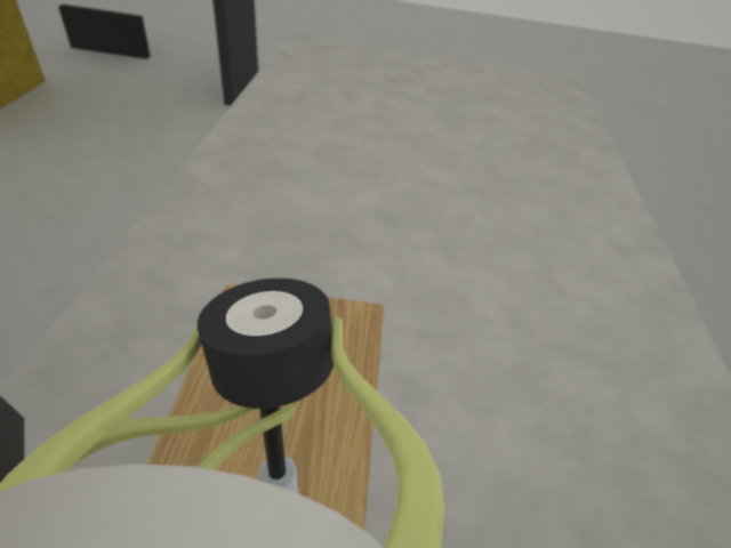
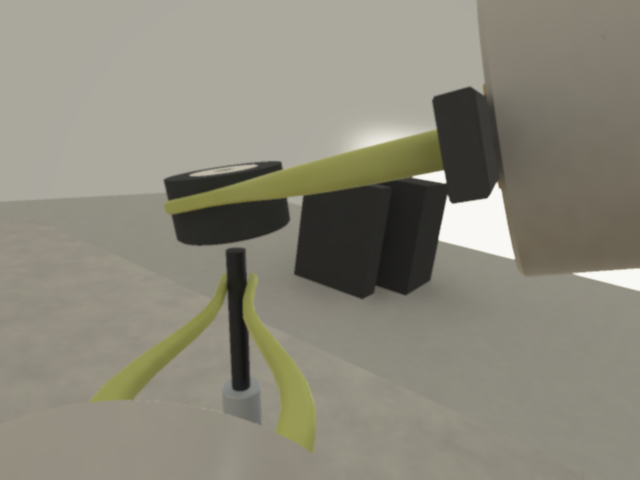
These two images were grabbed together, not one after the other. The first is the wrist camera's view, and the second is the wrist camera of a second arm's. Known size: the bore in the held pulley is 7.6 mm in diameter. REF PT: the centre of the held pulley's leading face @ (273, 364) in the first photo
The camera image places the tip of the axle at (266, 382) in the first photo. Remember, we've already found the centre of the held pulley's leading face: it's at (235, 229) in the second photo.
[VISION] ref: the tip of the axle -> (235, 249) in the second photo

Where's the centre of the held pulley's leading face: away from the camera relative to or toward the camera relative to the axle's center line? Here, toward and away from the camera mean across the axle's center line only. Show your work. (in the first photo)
The first photo: leading end at (273, 364), axle at (266, 382)
The second photo: leading end at (235, 229), axle at (235, 249)
Let g be the gap along the axis, d the offset away from the first photo's camera, and s the offset to the right in the first photo
s ≈ 3.0 mm
In the first photo it looks 5.5 mm out along the axis: 0.65 g + 0.76 d - 0.01 s = 5.5
In the second photo it looks 7.5 mm out along the axis: 0.96 g + 0.11 d + 0.24 s = 7.5
Solving: g = 6.9 mm, d = 1.4 mm
Answer: away
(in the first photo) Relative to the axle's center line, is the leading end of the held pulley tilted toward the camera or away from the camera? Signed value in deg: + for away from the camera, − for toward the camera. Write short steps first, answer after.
Leading end at (273, 364)
20 mm back along its center line: (265, 316)
If it were straight, that would be at (269, 320)
The difference has a component of 5.5 px away from the camera
At about 2.16 px/mm, that's 5.5 / 2.16 = 2.5 mm
Its back end leans asin(2.5 / 20) = 7° that way, so its leading end points toward the camera
Answer: -7
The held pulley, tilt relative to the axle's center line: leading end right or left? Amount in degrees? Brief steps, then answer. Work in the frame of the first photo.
Leading end at (273, 364)
20 mm back along its center line: (265, 316)
If it were straight, that would be at (269, 320)
The difference has a component of 3.6 px left
At about 3.28 px/mm, that's 3.6 / 3.28 = 1.1 mm
Its back end leans asin(1.1 / 20) = 3° that way, so its leading end points right
Answer: right, 3 degrees
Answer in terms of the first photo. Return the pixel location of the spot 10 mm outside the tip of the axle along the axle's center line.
(264, 362)
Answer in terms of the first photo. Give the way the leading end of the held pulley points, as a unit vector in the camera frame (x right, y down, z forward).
[0.04, 0.86, 0.52]
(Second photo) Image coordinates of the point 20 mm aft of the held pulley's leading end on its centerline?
(224, 174)
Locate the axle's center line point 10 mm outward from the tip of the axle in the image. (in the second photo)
(234, 222)
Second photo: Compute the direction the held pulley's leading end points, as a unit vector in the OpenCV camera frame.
[0.13, 0.96, 0.27]
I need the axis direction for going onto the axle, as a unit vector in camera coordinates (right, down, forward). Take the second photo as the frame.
[-0.01, 0.97, 0.25]
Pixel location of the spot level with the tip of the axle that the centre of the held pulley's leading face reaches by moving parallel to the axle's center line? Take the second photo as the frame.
(235, 247)
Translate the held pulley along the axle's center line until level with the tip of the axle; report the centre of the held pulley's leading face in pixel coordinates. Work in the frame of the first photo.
(275, 378)
